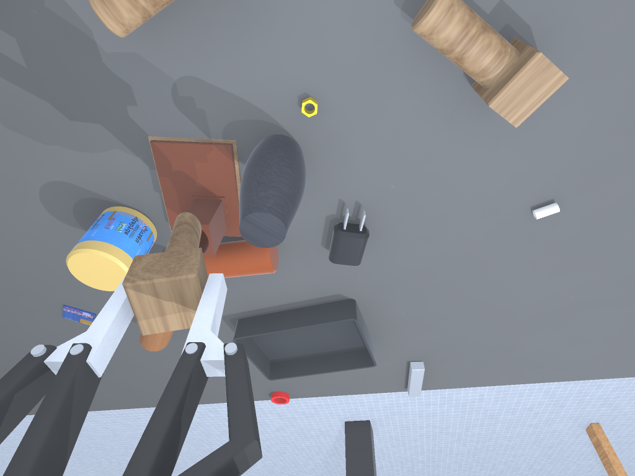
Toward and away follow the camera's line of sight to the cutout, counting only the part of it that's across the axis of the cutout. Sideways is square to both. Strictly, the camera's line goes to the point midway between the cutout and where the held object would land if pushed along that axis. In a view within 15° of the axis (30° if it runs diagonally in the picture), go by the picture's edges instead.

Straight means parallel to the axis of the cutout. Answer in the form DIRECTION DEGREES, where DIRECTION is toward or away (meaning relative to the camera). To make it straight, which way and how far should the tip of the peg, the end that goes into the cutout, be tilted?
toward 10.9
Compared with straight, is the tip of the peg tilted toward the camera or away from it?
The tip is tilted 10.9° away from the camera.
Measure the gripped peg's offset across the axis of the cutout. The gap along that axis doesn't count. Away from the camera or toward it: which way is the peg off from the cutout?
toward
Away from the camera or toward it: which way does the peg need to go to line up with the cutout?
away
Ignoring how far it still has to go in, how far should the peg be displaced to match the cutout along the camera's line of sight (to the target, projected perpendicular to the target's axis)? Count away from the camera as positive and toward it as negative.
+10.5 mm
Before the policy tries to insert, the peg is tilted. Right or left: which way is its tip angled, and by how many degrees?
Left, 8.5 degrees
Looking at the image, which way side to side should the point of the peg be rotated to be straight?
Right
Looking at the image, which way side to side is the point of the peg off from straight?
Left
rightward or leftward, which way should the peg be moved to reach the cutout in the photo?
rightward
